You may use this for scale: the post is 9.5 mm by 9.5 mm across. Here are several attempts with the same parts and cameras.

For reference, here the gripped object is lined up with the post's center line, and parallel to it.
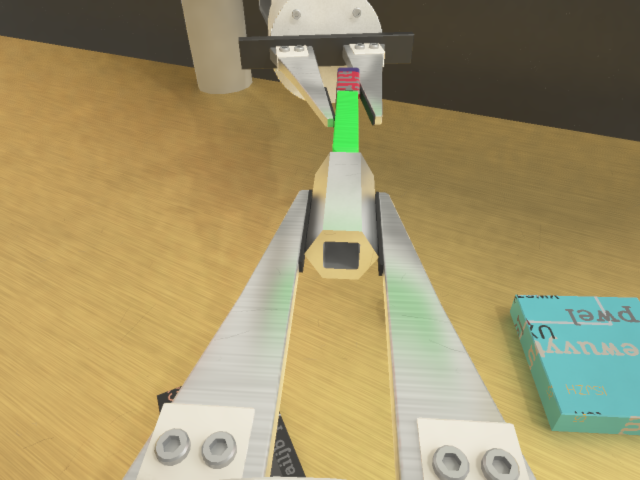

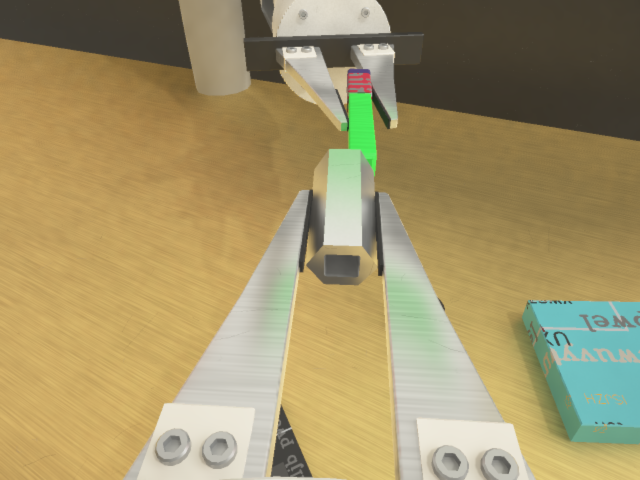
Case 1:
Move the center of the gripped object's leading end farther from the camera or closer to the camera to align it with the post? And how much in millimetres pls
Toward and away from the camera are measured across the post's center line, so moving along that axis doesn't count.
0.5 mm farther
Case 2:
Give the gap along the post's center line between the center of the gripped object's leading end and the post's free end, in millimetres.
2.3

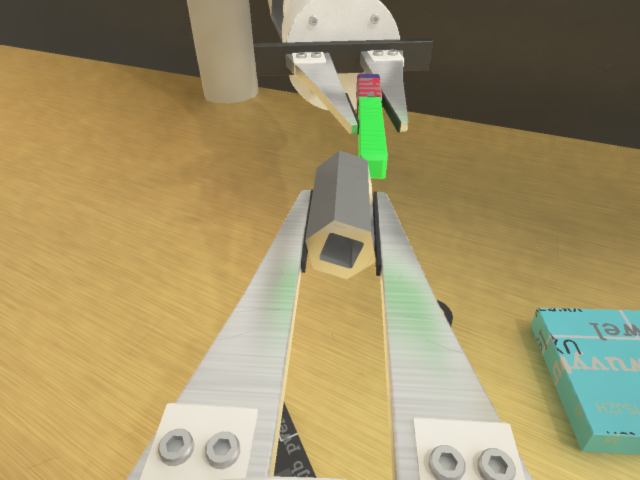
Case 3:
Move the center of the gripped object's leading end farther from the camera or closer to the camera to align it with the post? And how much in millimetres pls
1.7 mm closer
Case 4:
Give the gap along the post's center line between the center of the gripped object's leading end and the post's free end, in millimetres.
2.0
